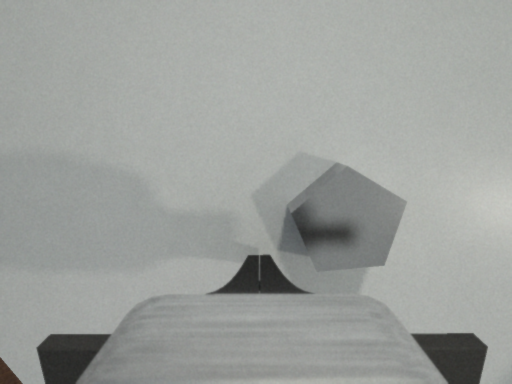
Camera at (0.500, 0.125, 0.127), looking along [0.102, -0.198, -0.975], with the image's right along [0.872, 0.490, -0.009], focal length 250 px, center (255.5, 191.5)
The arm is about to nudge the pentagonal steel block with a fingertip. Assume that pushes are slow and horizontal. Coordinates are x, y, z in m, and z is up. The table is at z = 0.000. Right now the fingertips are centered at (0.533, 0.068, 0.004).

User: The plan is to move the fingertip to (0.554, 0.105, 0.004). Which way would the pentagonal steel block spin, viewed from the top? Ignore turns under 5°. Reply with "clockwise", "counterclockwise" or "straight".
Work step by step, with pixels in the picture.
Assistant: The push goes from (259, 261) to (330, 222).
In the picture, it goes mostly right.
The center of mass is at (343, 219).
The push's line passes through the center of mass.
Pushing right, through the center of mass, slides it with almost no turn.
Answer: straight

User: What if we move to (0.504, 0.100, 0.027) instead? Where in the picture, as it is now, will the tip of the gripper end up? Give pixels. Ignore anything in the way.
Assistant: (237, 194)
